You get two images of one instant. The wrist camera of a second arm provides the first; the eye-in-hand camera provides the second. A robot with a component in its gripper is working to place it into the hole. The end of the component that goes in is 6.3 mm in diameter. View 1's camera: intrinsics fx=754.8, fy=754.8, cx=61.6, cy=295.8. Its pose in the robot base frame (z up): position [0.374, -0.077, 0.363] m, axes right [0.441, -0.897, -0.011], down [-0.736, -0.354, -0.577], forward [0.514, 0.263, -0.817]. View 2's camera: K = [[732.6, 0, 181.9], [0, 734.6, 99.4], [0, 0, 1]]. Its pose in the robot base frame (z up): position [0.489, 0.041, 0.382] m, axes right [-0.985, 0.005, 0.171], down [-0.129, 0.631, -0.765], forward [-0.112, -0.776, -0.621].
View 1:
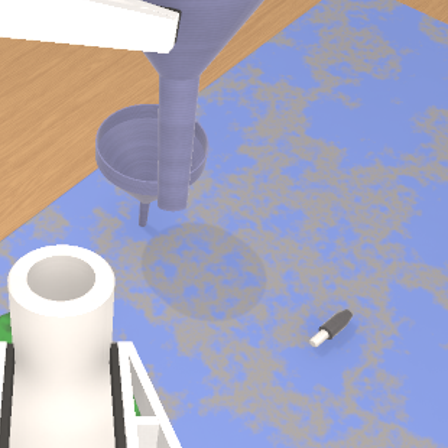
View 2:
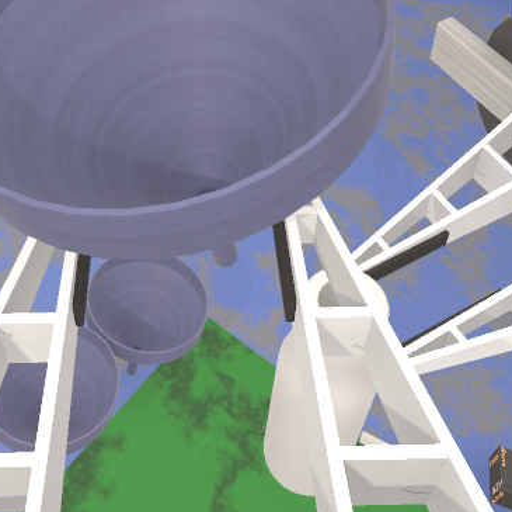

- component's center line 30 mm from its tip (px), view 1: (182, 21)
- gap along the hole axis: 1.6 mm
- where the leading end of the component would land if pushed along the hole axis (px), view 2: (225, 260)
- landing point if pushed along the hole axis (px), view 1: (171, 212)

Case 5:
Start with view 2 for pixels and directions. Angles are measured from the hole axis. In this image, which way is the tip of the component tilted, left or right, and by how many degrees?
Right, 8.6 degrees

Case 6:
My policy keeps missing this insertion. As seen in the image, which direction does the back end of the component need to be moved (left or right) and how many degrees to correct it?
Right, 8.6 degrees
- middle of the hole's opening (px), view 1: (61, 277)

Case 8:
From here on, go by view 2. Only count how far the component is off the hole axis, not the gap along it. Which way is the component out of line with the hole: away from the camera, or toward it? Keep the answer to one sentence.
It is out of line away from the camera.

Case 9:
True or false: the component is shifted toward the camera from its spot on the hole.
False
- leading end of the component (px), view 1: (172, 205)
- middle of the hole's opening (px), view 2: (345, 302)
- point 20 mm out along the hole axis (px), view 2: (362, 243)
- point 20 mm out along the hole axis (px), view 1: (59, 169)
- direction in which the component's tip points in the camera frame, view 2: [0.19, 0.63, 0.75]
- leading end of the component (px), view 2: (225, 256)

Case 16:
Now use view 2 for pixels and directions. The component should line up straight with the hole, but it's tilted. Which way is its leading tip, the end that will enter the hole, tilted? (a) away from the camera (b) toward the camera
a
